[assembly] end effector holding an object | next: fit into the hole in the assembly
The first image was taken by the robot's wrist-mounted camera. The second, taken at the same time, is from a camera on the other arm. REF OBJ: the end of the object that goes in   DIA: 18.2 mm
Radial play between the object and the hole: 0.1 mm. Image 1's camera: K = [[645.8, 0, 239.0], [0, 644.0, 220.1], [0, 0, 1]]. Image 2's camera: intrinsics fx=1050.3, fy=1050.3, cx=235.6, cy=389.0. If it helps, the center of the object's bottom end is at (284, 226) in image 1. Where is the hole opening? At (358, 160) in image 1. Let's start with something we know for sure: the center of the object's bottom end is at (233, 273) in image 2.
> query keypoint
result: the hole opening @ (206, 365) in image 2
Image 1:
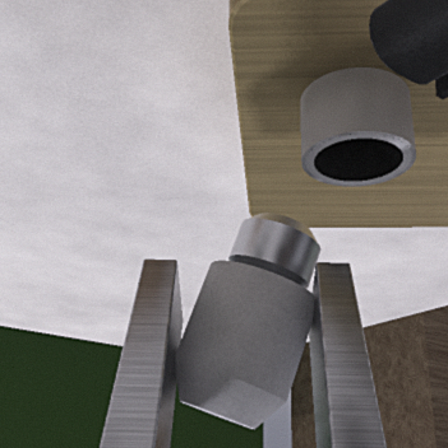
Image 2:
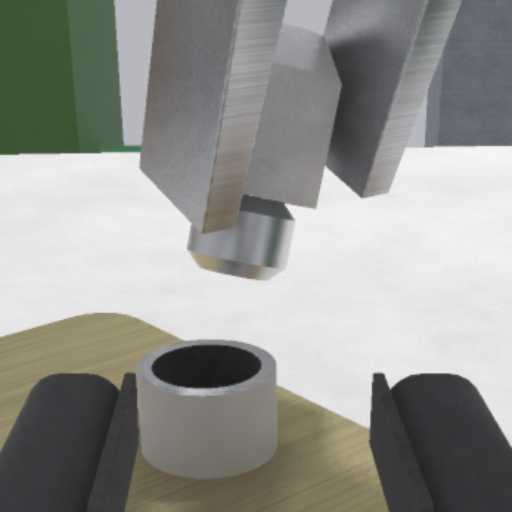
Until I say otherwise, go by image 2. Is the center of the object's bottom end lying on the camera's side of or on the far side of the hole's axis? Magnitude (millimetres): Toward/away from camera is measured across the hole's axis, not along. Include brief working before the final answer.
Image 2: tip at (233, 273), hole at (206, 365)
Image 1: tip at (284, 226), hole at (358, 160)
Let g be the gap along the axis, d the offset away from image 2's camera, and s the offset to the right in image 2
s ≈ 5.1 mm
In image 2 it looks 16.3 mm out along the axis: 0.92 g + 0.4 d - 0.01 s = 16.3
In image 1 it looks -16.7 mm across the axis (right is positive): -0.71 d - 0.7 s = -16.7
Solving: g = 9.7 mm, d = 18.5 mm
So: far side, 18.5 mm
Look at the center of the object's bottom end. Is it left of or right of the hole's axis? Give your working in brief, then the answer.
Tip at (233, 273), hole at (206, 365)
Gap along the axis ≈ 9.8 mm
Pushed straight in, it lands at (234, 324)
Its miss has a component of 29.3 px right
Scale that way ≈ 5.7 px/mm
Offset = 29.3 / 5.7 = 5.1 mm
So: right
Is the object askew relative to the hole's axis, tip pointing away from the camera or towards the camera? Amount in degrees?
towards, 15°
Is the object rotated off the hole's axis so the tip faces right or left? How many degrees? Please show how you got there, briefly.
Tip at (233, 273)
30 mm back along its center line: (266, 104)
If it were straight, that would be at (229, 103)
The difference has a component of 38.2 px right
At about 5.85 px/mm, that's 38.2 / 5.85 = 6.5 mm
Its back end leans asin(6.5 / 30) = 13° that way, so its tip points left
So: left, 13°
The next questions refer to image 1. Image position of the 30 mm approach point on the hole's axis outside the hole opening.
(366, 299)
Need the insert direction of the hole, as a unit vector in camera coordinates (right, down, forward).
[0.02, -0.91, 0.41]
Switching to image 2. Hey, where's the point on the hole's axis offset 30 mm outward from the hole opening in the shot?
(200, 189)
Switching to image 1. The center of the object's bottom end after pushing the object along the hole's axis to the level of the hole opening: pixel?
(284, 186)
